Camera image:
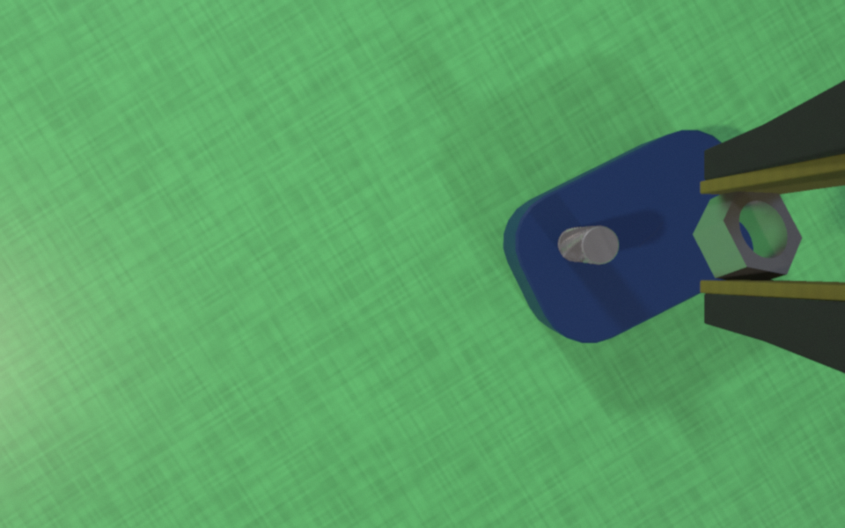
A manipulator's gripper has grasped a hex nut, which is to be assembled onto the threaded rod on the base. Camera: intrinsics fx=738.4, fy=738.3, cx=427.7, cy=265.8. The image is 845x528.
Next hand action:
Tilt the hex nut's back end 18 degrees toward the bottom of the picture and 18 degrees toward the viewer, pivoting on its leading end. Move the hex nut 1 mm toward the bottom of the picture and 10 mm toward the viewer. Then slide it straight on.

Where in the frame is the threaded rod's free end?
(600, 245)

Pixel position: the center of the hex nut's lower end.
(730, 242)

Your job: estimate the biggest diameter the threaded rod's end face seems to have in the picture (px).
38 px

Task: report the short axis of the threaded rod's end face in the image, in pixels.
37 px

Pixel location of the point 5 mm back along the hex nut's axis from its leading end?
(754, 233)

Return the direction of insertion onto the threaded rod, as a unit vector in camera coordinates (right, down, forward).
[-0.05, -0.04, 1.00]

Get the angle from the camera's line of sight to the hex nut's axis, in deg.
46 degrees

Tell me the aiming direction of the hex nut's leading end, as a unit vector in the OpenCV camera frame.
[-0.35, 0.26, 0.90]

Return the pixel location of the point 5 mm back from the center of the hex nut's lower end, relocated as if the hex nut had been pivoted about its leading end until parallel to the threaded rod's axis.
(745, 243)

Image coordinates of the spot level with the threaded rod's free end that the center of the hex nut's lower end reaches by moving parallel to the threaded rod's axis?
(649, 241)

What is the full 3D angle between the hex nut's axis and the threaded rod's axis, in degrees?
25 degrees
